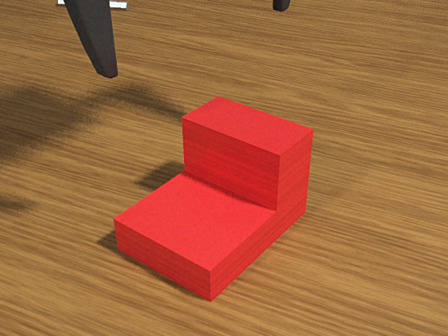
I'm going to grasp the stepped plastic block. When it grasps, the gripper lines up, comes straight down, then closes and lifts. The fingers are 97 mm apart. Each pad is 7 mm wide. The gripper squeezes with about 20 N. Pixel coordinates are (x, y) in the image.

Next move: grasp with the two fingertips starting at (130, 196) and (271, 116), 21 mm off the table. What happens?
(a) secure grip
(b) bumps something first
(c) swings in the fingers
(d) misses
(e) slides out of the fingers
a
